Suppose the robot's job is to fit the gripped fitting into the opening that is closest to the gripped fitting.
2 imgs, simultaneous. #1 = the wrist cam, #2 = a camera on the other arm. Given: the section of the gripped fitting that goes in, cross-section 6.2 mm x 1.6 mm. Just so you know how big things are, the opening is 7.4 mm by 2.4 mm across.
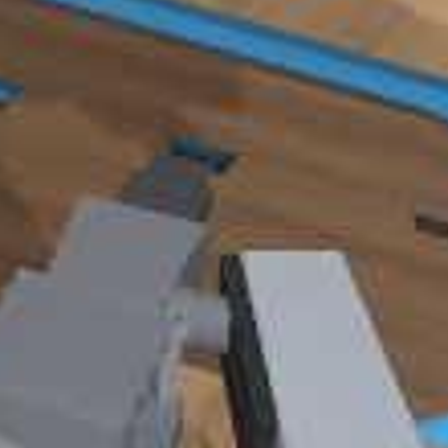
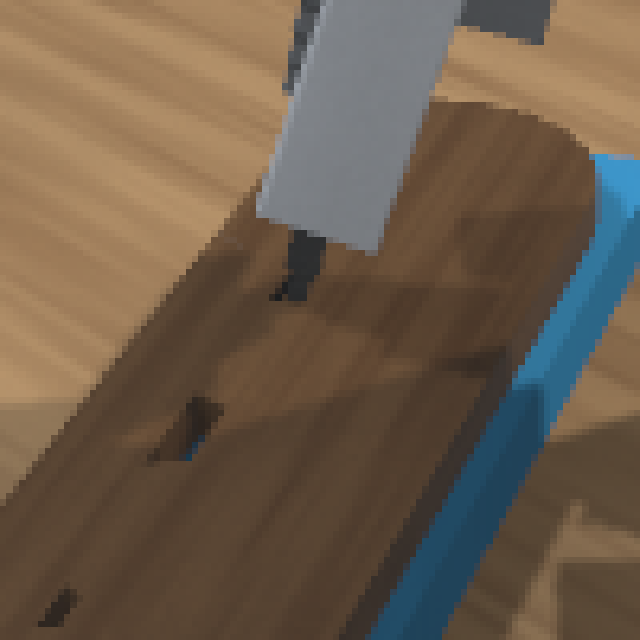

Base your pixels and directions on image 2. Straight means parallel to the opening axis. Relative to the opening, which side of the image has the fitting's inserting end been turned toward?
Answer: Left
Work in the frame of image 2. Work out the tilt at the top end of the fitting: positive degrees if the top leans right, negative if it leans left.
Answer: +11°
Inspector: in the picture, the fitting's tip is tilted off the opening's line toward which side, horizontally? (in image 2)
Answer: Left
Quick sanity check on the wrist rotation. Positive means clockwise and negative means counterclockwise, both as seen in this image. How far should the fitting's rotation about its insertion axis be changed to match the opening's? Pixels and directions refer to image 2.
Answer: 10°
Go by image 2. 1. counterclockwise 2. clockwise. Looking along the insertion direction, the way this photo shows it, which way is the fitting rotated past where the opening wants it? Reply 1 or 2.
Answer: 1
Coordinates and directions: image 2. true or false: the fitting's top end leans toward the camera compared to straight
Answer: true
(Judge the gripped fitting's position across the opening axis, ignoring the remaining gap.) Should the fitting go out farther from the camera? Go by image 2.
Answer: Yes
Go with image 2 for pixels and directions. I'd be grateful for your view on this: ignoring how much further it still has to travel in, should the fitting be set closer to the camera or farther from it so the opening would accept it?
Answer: farther
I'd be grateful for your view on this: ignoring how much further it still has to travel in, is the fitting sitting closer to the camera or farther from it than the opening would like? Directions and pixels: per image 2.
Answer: closer
